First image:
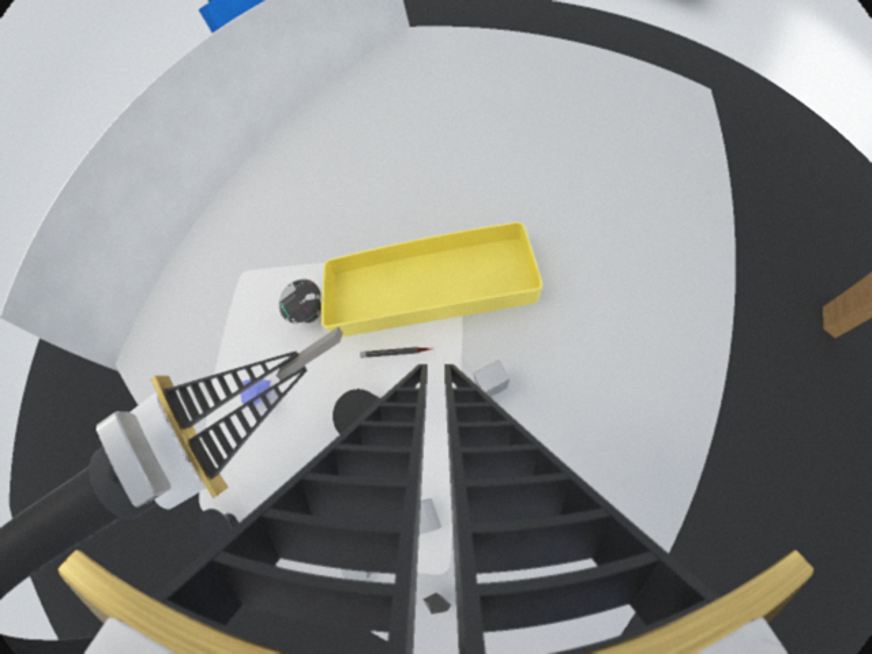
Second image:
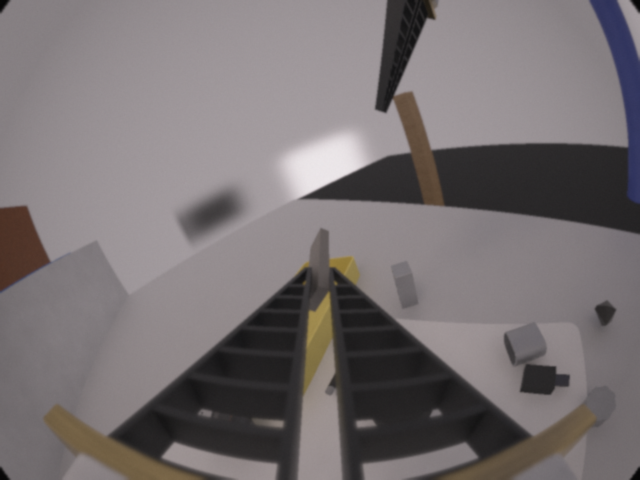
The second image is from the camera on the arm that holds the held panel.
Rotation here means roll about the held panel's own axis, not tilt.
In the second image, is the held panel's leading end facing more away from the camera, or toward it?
away

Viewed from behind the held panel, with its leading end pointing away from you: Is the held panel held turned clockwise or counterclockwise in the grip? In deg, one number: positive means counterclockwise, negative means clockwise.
-24

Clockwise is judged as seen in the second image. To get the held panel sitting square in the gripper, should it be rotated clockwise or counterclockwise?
counterclockwise

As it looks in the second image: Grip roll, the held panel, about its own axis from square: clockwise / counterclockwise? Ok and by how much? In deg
clockwise, 24°
